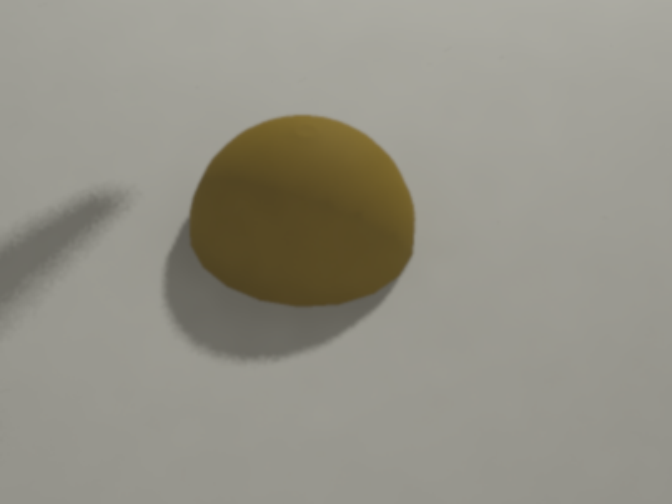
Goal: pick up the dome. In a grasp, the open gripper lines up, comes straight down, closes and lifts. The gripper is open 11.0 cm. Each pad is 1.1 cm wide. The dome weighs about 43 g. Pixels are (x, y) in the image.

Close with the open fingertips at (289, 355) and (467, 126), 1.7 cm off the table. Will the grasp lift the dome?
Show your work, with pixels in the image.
Way in: clear.
The fingers overlap it by 0.6 cm from their tips.
They meet a corner or a slope.
That's too steep for friction to hold.
Answer: No.
